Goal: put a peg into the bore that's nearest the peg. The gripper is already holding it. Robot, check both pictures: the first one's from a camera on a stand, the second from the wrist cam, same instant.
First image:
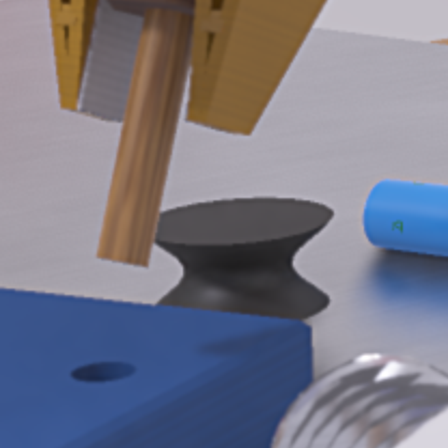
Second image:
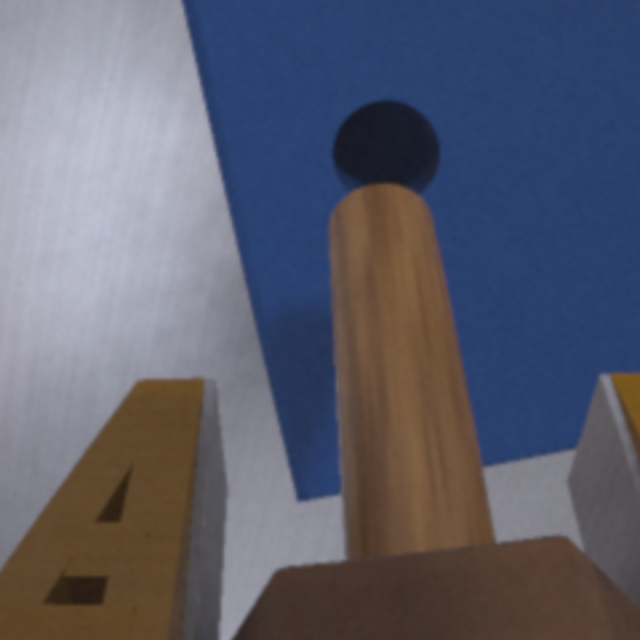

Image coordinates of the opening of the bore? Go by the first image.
[103, 371]
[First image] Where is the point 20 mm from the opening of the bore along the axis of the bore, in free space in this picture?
[93, 239]
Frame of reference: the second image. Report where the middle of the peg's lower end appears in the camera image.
[380, 228]
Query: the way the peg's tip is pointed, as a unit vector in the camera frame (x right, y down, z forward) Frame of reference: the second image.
[-0.02, -0.71, 0.71]
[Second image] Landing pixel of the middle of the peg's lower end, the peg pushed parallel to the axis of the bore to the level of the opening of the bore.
[365, 191]
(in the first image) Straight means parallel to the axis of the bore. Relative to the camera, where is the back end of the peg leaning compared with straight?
Away from the camera
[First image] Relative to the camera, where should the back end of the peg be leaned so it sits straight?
Toward the camera
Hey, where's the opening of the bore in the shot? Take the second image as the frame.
[386, 153]
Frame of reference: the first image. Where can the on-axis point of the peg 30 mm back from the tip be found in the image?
[164, 54]
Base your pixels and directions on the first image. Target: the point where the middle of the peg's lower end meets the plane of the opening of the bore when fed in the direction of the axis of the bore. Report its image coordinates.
[129, 367]
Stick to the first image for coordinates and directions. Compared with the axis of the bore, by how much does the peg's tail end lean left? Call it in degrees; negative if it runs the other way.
-16
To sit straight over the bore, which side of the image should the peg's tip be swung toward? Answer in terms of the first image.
Right
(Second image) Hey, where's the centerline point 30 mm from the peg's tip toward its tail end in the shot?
[422, 567]
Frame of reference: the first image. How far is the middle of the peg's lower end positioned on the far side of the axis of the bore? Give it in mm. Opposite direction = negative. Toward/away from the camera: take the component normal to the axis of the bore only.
1.0
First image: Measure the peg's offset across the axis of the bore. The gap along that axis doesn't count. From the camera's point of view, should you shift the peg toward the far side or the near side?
The near side
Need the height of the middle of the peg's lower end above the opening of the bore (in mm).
16.0 mm
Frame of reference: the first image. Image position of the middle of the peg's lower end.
[121, 262]
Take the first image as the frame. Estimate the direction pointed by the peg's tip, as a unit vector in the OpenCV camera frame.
[-0.19, 0.97, 0.17]
